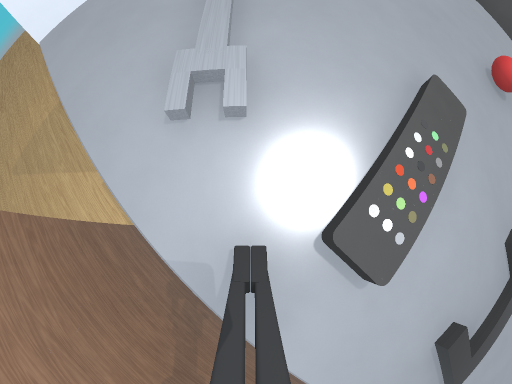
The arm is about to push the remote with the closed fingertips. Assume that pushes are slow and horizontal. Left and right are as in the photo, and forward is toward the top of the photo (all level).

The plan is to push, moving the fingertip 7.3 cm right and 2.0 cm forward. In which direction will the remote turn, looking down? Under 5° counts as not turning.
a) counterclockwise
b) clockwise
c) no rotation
a
